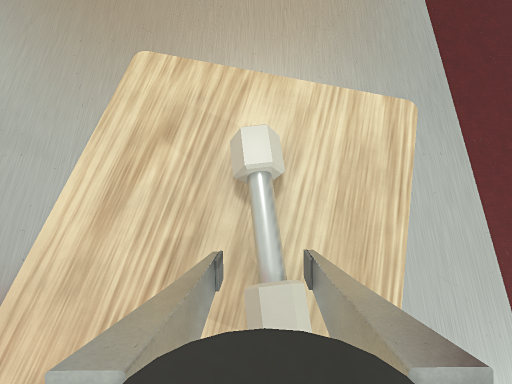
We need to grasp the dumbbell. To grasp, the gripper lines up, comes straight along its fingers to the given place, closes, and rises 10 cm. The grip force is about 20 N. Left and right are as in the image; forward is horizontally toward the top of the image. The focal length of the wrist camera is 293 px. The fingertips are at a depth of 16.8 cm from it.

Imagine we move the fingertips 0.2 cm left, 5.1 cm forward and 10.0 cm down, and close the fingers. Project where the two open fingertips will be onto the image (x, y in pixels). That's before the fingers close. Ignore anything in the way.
[236, 223] and [284, 222]

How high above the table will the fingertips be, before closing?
0.9 cm

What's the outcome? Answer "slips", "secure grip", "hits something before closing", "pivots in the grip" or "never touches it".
secure grip
